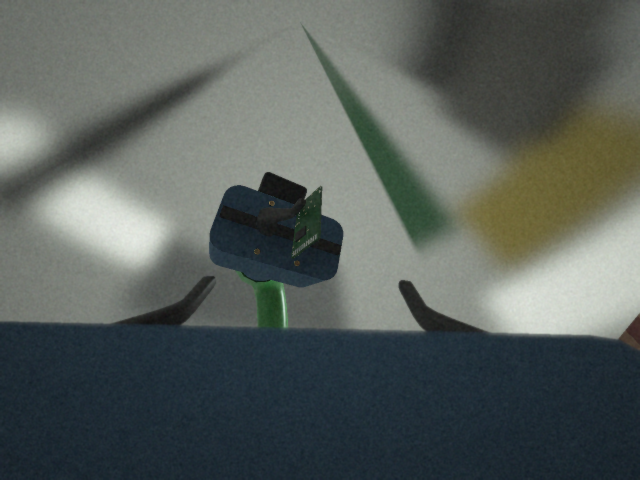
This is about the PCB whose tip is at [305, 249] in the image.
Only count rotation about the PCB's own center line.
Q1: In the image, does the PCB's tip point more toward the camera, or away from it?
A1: toward
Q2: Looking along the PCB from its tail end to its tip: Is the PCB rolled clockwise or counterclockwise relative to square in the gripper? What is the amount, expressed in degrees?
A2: counterclockwise, 16°
